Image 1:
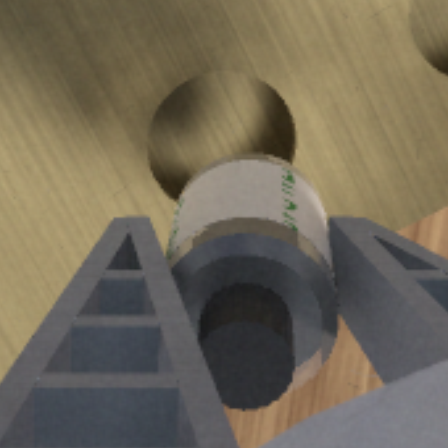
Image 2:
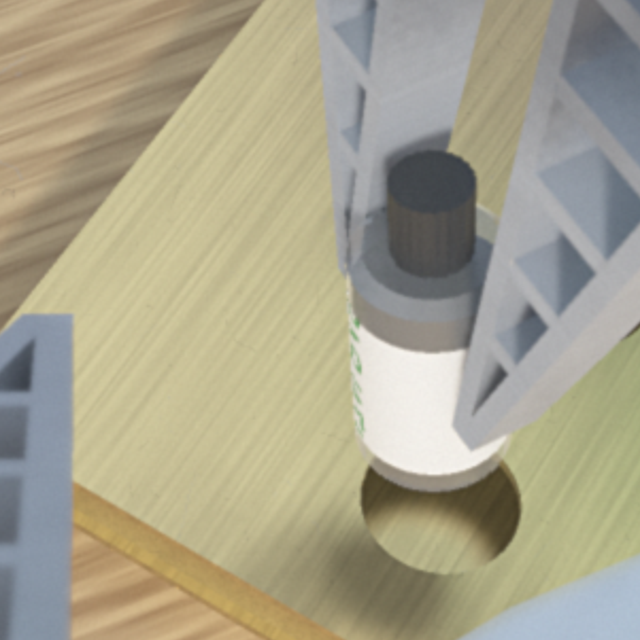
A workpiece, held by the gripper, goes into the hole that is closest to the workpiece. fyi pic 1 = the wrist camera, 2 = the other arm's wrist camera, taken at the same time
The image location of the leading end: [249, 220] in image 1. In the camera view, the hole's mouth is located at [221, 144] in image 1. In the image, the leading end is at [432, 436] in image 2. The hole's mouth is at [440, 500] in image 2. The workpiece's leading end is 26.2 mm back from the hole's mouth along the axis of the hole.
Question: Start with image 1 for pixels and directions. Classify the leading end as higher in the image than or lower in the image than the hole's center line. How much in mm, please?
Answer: lower, 5 mm
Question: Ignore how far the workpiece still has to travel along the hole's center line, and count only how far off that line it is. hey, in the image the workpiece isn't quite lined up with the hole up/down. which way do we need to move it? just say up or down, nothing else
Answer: up
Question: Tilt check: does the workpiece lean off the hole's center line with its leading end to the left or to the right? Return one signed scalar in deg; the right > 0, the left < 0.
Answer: 11
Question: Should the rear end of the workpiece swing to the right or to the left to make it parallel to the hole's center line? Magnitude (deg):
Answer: right, 11°
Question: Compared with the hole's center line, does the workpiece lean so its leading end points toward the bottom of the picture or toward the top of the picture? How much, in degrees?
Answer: up, 1°
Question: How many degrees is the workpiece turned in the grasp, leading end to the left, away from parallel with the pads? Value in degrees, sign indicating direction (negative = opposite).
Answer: -10
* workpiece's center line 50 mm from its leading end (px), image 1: [244, 356]
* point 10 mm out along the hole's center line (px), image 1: [231, 159]
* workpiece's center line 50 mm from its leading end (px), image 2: [431, 196]
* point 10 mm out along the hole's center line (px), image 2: [448, 471]
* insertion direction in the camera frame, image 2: [0.04, 0.52, 0.85]
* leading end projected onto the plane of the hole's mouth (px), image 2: [413, 515]
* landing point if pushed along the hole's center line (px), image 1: [221, 173]
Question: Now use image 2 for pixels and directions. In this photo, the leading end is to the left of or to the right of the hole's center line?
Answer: left
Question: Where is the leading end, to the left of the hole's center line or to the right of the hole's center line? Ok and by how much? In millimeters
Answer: left, 3 mm
